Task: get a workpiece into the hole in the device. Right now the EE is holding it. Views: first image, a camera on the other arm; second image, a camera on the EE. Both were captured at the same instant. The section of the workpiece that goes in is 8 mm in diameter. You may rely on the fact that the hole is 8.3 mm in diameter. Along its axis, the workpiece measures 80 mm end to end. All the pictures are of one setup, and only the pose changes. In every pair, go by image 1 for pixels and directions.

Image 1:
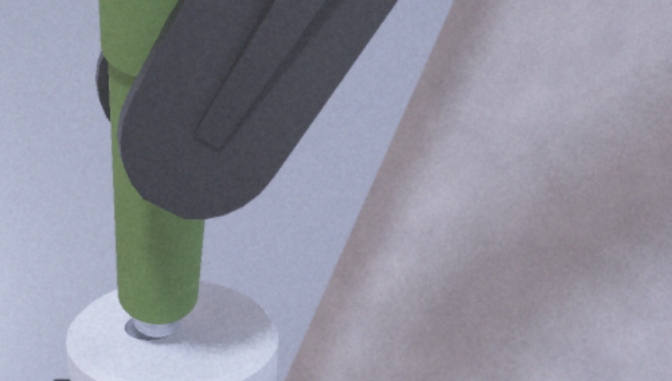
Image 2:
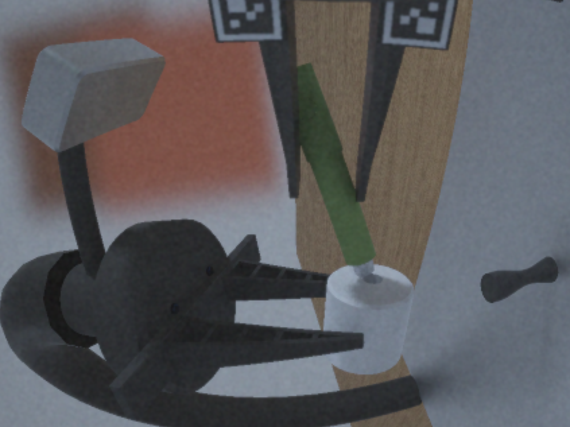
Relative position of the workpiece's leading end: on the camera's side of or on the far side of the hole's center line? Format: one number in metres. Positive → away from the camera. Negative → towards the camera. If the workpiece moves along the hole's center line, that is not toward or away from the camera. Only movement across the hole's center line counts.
-0.0031

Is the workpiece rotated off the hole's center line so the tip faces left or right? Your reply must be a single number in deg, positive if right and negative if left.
-2

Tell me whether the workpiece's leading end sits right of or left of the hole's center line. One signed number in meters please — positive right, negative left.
0.0012
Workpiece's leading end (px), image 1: (157, 317)

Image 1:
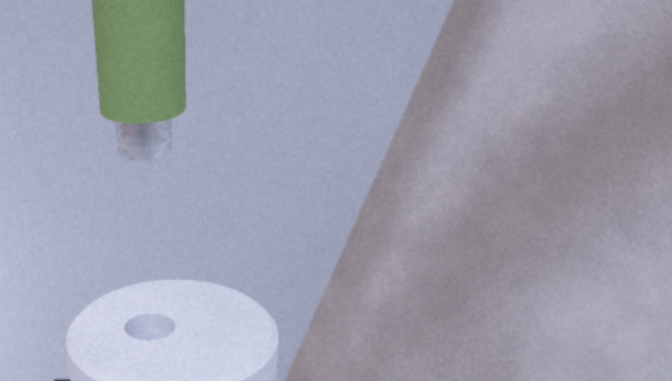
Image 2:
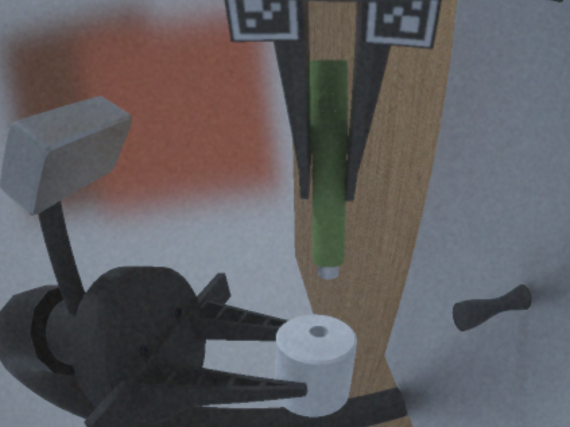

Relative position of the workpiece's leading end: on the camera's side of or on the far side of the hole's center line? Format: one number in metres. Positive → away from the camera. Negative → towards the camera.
0.0021

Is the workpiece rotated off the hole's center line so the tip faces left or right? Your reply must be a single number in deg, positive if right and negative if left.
0

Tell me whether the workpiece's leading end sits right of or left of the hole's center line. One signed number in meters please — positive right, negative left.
0.0005
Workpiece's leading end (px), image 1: (144, 151)
